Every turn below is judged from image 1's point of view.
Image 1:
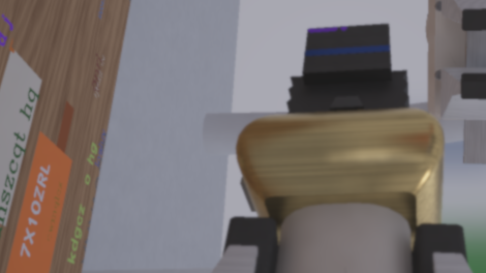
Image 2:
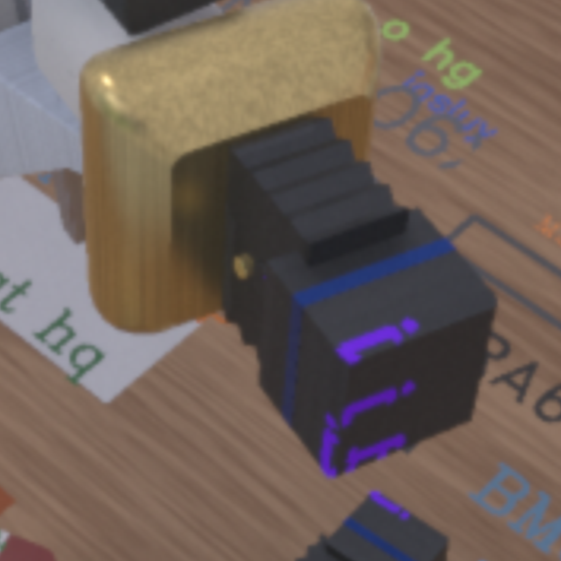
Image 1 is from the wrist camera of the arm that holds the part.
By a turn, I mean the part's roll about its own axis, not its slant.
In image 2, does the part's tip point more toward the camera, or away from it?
toward
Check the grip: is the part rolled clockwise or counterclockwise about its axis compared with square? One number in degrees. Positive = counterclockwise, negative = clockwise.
7
